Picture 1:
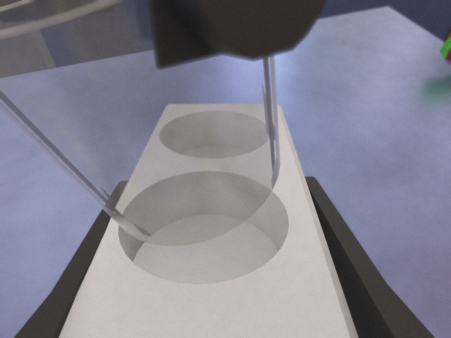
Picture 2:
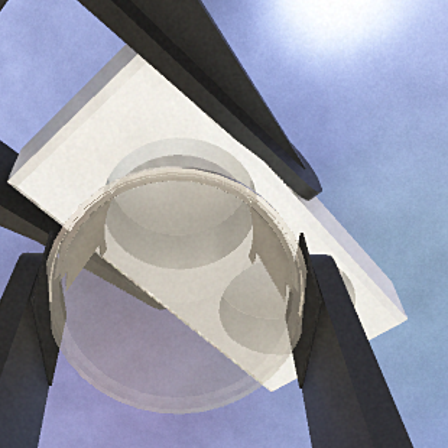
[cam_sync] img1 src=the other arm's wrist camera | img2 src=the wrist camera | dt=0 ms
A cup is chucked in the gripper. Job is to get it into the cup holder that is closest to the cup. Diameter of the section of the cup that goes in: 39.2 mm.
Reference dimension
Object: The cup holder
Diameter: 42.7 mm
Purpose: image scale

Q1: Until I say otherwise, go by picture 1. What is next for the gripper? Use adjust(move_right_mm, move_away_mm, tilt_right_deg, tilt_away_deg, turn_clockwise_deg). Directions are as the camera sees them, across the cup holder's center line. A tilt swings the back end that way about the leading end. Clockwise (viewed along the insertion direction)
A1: adjust(2.1, 2.0, 14, 13, 0)
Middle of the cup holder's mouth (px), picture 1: (204, 215)
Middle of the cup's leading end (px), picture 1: (192, 168)
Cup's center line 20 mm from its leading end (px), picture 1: (159, 94)
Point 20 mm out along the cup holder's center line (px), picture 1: (200, 145)
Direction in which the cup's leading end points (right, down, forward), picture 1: [0.24, 0.67, 0.70]
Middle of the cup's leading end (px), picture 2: (178, 233)
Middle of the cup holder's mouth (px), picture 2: (179, 209)
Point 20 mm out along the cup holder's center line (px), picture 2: (179, 253)
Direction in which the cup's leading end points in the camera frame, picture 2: [0.03, -0.36, 0.93]
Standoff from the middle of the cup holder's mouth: 15.5 mm
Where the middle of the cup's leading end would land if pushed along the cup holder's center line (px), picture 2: (178, 200)
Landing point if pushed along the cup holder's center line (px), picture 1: (196, 220)
